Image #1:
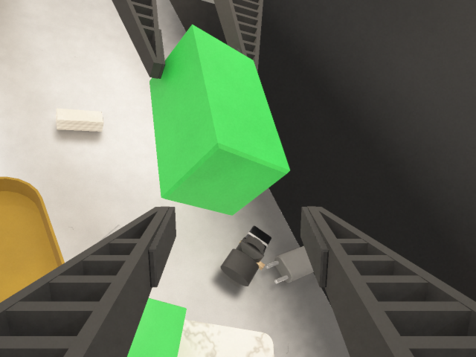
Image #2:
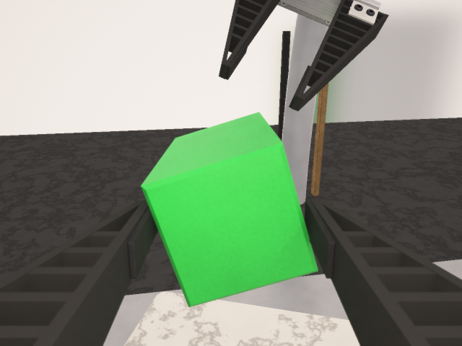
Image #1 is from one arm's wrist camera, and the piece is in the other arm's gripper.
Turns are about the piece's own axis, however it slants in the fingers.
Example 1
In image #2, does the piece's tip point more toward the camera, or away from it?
Away
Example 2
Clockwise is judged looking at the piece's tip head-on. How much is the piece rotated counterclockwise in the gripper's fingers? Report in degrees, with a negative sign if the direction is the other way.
-17
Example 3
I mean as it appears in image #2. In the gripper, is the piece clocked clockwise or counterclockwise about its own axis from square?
Counterclockwise
